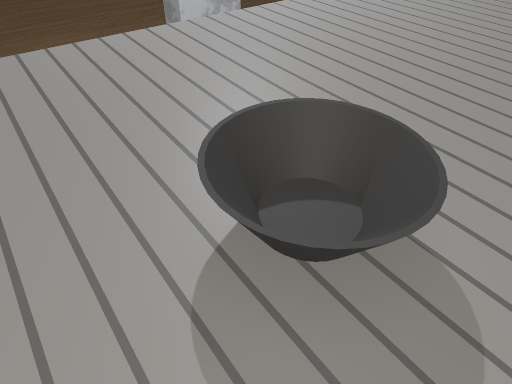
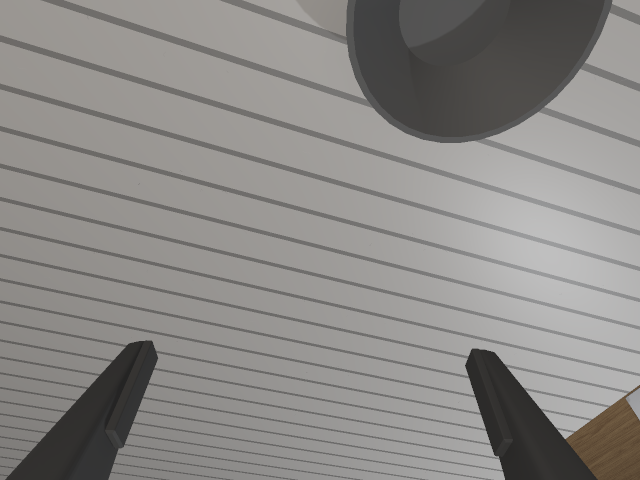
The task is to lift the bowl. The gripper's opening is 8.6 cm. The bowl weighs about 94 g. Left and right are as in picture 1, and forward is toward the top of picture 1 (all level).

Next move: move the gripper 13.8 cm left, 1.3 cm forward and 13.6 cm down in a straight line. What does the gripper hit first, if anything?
Nothing
